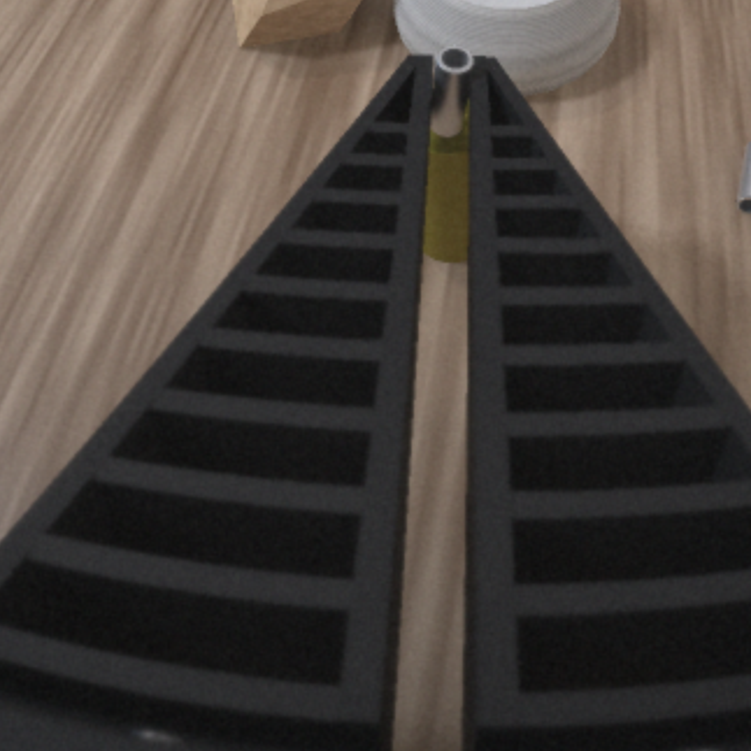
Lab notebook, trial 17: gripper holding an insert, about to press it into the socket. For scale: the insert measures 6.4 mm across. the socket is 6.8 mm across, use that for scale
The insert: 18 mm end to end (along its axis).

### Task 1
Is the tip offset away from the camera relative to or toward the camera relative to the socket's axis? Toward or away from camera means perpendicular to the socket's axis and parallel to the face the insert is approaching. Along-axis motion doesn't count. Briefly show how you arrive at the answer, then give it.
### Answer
Tip at (446, 123), socket at (449, 122)
Gap along the axis ≈ 3.5 mm
Pushed straight in, it lands at (446, 135)
Its miss has a component of 12.6 px toward the camera
Scale that way ≈ 3.96 px/mm
Offset = 12.6 / 3.96 = 3.2 mm
So: Toward
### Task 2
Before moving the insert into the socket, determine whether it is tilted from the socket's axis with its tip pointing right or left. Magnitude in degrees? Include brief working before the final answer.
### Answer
Tip at (446, 123)
10 mm back along its center line: (451, 87)
If it were straight, that would be at (445, 86)
The difference has a component of 5.8 px right
At about 5.64 px/mm, that's 5.8 / 5.64 = 1.0 mm
Its top leans asin(1.0 / 10) = 6° that way, so its tip points left
So: Left, 6°
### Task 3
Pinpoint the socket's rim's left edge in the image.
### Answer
(431, 123)
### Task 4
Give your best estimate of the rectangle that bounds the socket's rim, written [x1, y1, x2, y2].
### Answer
[431, 109, 466, 136]
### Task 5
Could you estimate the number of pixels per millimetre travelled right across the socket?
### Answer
5.3
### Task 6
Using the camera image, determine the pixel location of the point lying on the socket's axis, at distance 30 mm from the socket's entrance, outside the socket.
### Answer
(446, 5)
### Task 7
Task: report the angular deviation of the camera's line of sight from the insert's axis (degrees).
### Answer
39°
